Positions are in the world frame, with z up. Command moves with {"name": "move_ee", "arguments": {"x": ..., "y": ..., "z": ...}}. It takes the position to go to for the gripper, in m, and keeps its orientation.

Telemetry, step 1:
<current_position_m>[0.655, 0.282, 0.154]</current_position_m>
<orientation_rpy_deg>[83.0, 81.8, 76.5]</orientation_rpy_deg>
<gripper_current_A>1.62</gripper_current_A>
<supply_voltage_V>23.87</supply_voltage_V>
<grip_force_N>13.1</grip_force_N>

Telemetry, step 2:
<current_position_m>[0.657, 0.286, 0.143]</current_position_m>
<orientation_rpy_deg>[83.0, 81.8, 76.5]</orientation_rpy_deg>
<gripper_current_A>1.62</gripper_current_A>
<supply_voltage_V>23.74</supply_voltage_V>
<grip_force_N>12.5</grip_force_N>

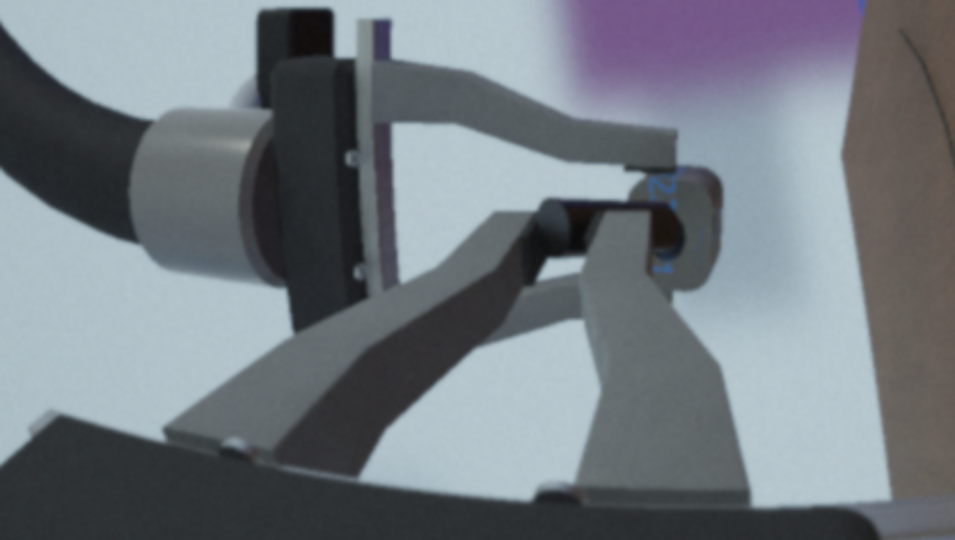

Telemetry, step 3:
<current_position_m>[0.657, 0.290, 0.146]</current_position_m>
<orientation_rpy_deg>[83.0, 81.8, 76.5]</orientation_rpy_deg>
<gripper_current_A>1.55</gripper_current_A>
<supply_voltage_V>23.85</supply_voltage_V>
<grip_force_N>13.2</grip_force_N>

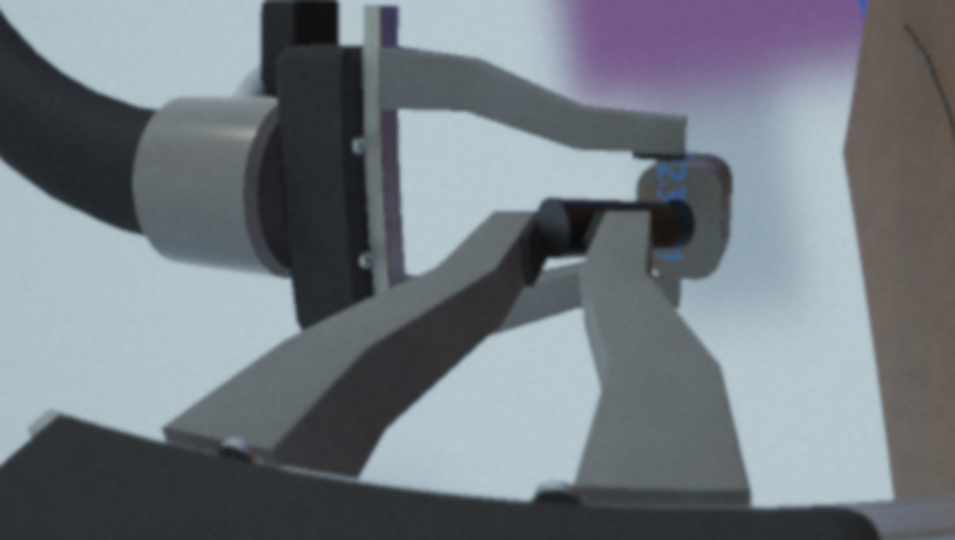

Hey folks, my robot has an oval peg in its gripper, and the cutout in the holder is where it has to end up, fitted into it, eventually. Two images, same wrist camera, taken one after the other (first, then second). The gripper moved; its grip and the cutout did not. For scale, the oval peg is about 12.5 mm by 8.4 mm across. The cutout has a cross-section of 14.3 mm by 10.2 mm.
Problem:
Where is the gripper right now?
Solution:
[0.657, 0.290, 0.146]
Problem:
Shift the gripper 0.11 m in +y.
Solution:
{"name": "move_ee", "arguments": {"x": 0.657, "y": 0.400, "z": 0.146}}
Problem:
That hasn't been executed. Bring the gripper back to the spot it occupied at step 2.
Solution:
{"name": "move_ee", "arguments": {"x": 0.657, "y": 0.286, "z": 0.143}}
